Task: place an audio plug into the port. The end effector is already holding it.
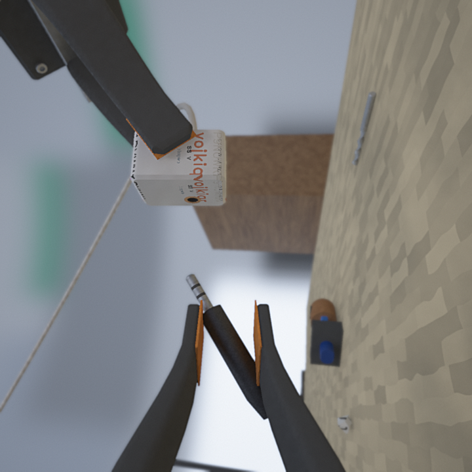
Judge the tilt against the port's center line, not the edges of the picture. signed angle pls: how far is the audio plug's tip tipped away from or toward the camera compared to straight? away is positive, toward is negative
+8°

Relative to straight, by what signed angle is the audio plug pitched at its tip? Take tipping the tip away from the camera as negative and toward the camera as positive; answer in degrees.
-8°

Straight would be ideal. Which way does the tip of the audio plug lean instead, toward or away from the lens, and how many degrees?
Away from the lens, 8°

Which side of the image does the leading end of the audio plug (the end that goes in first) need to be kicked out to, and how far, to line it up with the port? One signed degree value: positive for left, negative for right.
-31°

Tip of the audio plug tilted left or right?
Left

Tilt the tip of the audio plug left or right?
Right
